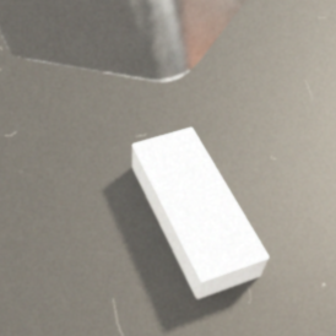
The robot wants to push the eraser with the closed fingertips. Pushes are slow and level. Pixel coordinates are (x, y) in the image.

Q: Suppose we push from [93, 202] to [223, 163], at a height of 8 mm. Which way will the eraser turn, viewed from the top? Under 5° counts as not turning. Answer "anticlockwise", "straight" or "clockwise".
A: clockwise
